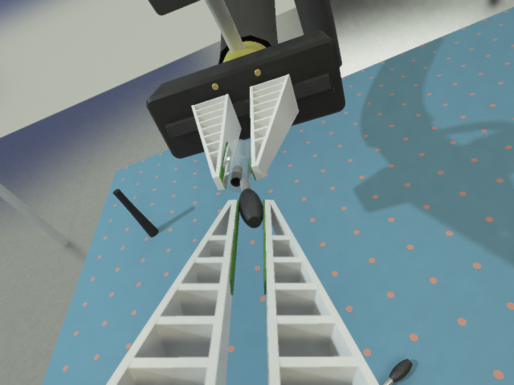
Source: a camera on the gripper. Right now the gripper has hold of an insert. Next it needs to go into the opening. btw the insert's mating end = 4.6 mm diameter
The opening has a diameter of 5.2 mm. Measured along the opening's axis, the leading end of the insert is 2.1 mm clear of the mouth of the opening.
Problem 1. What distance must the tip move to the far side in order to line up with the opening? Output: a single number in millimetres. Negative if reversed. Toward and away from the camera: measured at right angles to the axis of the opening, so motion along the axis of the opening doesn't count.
+2
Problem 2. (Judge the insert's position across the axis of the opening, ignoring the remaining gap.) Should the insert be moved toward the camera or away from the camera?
away from the camera
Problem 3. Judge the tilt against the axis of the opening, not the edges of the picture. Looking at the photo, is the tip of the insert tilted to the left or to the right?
To the left.
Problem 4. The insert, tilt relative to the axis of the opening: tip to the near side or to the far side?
far side
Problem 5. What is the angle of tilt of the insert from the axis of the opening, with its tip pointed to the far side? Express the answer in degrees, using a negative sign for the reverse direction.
+5.7
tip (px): [244, 181]
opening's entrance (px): [236, 182]
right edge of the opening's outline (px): [241, 182]
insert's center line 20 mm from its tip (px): [249, 203]
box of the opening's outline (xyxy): [230, 177, 241, 186]
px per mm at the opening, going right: 2.1
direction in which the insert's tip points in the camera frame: [-0.16, -0.48, 0.86]
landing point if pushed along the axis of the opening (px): [244, 179]
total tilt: 10.1 degrees
